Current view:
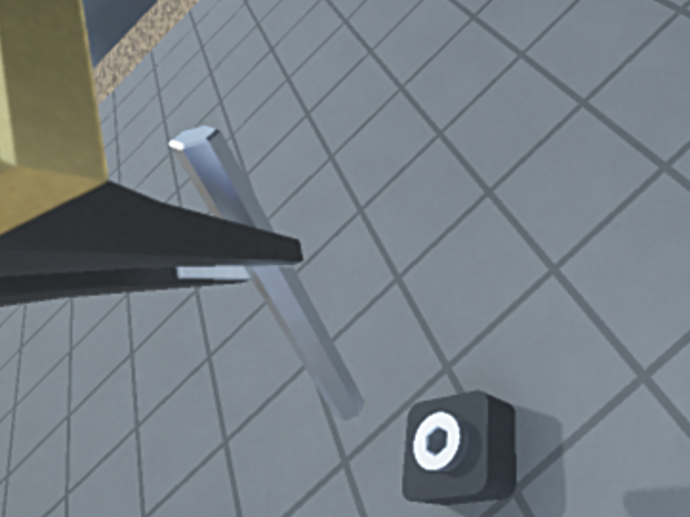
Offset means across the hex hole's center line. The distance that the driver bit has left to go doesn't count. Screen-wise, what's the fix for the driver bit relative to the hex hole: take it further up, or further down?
Take it further down on the screen.
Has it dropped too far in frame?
No
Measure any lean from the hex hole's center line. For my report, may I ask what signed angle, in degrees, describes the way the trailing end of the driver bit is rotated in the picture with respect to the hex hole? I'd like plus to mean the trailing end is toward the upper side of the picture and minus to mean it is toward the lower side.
+27.1°
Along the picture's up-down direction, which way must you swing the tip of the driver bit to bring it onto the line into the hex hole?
Upward
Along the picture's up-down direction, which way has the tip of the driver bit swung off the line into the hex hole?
Downward
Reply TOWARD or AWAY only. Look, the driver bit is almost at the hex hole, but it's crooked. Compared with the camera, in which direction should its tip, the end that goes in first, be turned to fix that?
TOWARD
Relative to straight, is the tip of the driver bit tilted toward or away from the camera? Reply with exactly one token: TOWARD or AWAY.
AWAY
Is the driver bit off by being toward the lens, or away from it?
Away from the lens, 3.6 mm.
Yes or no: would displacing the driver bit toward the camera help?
Yes
